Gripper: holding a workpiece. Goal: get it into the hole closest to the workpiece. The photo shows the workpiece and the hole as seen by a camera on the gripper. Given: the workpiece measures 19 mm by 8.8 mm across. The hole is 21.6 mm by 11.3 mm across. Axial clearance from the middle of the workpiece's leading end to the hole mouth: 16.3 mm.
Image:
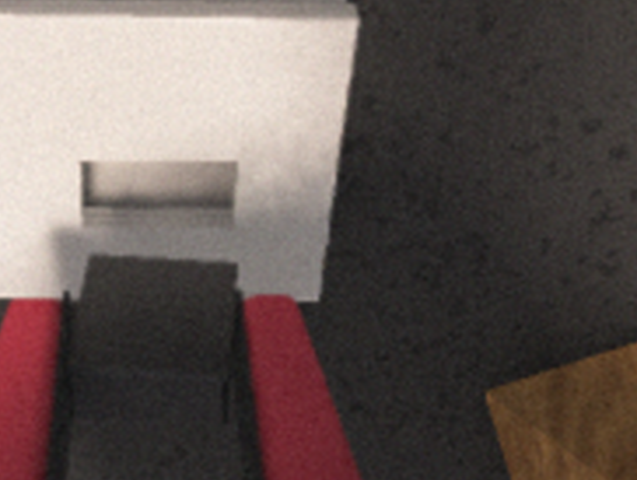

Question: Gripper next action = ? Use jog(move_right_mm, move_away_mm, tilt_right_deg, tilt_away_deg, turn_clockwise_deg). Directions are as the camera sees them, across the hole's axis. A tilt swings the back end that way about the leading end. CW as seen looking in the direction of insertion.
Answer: jog(-0.5, -1.8, 6, 0, 1)
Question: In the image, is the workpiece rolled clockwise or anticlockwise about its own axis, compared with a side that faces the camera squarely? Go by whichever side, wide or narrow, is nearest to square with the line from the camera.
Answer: anticlockwise
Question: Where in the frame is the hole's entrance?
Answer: (158, 195)
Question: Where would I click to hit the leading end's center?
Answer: (163, 281)
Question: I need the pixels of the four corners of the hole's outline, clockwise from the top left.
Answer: (79, 160), (238, 162), (233, 228), (81, 227)
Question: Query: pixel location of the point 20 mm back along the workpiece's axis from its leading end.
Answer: (148, 389)
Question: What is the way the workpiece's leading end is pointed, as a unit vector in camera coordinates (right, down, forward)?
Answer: [0.09, -0.70, 0.71]
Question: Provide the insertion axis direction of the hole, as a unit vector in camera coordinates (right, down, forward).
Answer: [-0.02, -0.71, 0.71]
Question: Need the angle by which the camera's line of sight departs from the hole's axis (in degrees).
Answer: 36°
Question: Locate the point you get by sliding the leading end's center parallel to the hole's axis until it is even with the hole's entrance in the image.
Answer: (162, 205)
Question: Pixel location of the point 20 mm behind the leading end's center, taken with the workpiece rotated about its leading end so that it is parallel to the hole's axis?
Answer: (166, 390)
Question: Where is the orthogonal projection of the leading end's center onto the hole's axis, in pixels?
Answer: (159, 271)
